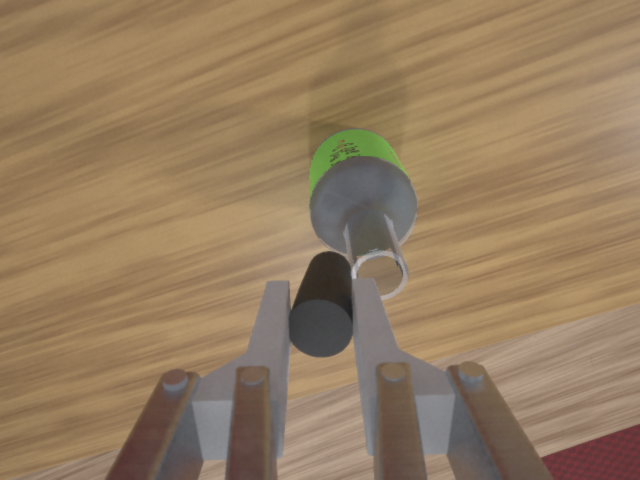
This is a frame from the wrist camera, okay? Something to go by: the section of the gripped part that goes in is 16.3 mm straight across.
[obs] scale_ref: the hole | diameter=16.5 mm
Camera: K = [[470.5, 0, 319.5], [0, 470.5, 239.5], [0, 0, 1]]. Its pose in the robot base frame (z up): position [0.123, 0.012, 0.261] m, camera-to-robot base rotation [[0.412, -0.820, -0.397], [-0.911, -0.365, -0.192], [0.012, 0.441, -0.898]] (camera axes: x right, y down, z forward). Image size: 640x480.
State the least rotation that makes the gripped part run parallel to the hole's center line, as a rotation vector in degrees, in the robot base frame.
[8, -2, 0]
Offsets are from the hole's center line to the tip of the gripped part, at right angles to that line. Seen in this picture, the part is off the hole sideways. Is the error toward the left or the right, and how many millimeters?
Toward the left, 16.5 mm
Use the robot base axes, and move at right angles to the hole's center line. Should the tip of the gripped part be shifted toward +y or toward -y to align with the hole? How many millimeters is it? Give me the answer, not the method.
-y, 19.1 mm
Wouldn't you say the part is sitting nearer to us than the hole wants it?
Yes
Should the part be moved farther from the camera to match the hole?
Yes
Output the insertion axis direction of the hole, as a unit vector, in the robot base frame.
[0.00, 0.00, -1.00]
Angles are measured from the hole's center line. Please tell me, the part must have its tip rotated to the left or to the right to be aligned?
To the left.
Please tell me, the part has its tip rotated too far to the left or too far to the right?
Too far to the right.
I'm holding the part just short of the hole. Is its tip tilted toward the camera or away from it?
Away from the camera.
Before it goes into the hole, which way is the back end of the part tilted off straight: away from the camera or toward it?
The back end is tilted 6° toward the camera.
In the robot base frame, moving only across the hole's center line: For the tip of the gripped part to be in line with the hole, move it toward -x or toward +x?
+x
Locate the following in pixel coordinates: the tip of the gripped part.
(329, 271)
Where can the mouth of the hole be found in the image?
(379, 276)
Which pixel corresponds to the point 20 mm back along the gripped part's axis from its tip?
(324, 299)
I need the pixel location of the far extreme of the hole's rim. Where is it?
(382, 295)
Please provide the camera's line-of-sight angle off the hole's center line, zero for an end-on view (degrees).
31 degrees
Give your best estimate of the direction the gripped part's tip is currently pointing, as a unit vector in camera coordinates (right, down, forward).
[0.09, -0.35, 0.93]
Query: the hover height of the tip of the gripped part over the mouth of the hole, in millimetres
8.2 mm
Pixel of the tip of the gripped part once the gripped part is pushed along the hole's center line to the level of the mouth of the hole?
(328, 259)
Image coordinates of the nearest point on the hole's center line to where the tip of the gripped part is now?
(382, 288)
